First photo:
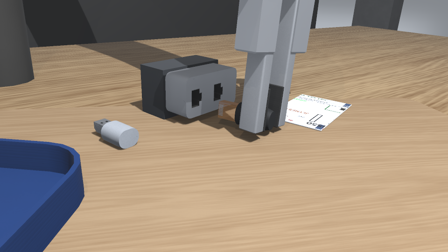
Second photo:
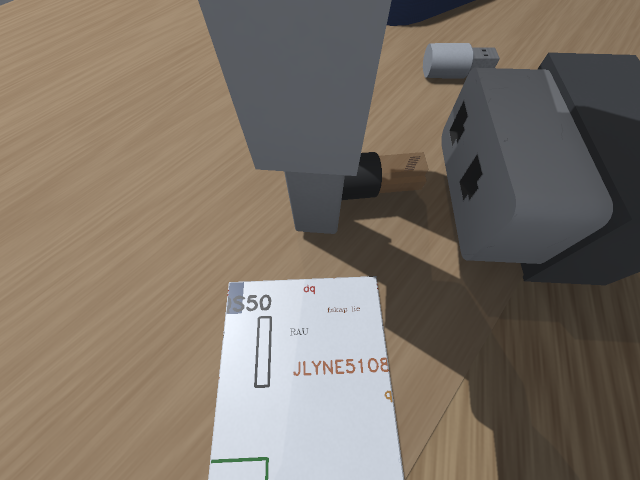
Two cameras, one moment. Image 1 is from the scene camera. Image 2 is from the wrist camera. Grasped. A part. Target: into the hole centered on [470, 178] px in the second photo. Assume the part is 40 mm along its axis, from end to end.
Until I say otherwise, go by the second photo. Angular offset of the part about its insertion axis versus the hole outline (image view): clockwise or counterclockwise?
clockwise
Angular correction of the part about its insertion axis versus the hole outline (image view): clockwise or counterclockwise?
counterclockwise
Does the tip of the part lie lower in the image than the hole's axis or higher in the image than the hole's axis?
higher
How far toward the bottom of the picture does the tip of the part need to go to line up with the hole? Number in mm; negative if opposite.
+1.5
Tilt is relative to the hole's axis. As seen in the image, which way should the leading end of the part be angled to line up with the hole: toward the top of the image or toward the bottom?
bottom
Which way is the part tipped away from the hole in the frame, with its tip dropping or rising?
rising
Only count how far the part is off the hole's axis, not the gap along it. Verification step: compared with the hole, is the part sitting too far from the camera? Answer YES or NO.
YES
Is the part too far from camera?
Yes
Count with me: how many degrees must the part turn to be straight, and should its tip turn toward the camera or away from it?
6 degrees, toward the camera.
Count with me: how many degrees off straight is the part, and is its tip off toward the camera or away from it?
6 degrees, away from the camera.
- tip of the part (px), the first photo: (220, 108)
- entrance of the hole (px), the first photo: (217, 92)
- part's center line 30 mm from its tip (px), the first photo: (258, 117)
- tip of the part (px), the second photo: (420, 171)
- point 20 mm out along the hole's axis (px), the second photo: (401, 175)
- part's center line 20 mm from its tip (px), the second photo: (361, 176)
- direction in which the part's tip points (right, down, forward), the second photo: [0.99, -0.09, 0.04]
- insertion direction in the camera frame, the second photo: [1.00, 0.05, -0.03]
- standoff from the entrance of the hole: 11.2 mm
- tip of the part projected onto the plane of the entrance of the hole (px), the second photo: (454, 172)
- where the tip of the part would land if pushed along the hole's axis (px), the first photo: (208, 104)
